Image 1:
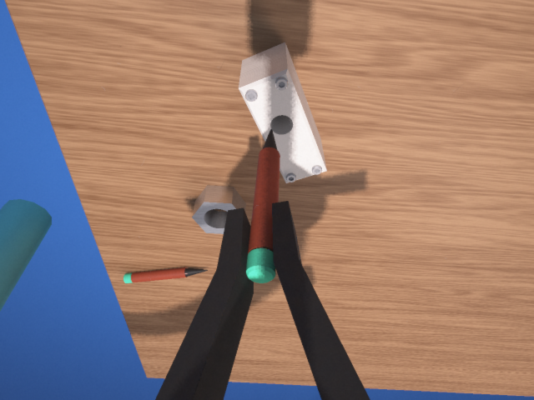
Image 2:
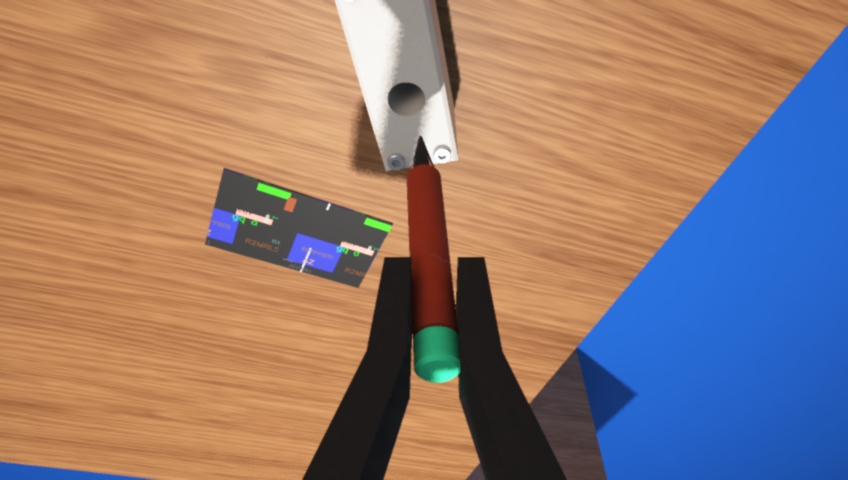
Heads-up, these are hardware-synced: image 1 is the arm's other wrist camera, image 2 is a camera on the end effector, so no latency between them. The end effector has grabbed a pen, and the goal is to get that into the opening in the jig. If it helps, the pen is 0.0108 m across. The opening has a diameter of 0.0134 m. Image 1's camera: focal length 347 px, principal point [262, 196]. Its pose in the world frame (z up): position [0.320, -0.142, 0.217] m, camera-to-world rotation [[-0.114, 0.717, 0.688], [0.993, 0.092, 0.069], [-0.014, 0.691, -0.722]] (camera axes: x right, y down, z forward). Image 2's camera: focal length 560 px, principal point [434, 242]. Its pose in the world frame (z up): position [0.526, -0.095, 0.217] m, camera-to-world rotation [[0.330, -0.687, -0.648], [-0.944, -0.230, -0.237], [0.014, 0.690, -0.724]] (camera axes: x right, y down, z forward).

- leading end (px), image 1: [271, 129]
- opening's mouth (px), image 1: [281, 125]
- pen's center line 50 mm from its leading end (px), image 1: [266, 192]
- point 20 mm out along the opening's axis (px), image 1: [282, 144]
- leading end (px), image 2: [420, 136]
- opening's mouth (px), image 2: [406, 99]
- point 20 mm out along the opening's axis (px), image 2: [405, 130]
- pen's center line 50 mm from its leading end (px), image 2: [428, 236]
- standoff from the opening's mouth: 14 mm
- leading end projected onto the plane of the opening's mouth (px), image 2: [420, 116]
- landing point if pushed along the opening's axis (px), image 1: [271, 116]
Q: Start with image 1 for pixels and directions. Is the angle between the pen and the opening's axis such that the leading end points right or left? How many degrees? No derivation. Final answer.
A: right, 3 degrees
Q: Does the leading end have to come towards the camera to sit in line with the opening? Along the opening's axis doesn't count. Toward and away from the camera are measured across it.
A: no
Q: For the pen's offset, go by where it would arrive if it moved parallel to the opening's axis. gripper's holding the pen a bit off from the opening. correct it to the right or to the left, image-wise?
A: to the right
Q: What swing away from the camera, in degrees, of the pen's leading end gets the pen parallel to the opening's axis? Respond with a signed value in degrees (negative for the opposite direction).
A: 0
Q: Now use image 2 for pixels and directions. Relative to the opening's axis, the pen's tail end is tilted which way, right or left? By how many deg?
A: right, 3 degrees
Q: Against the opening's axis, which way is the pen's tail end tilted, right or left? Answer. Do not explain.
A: right
